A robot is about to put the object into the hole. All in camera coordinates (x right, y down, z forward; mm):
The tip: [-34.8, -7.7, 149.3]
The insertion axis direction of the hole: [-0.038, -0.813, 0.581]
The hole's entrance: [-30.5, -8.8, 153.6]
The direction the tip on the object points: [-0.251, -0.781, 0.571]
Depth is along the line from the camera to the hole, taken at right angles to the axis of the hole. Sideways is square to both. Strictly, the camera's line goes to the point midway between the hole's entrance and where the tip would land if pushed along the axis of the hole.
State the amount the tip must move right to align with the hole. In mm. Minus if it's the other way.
5
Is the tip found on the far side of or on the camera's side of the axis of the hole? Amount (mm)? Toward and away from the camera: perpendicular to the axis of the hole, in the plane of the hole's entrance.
2 mm to the camera's side
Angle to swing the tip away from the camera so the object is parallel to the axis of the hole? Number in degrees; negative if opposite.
-4
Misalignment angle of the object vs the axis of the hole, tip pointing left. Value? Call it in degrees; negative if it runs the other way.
12
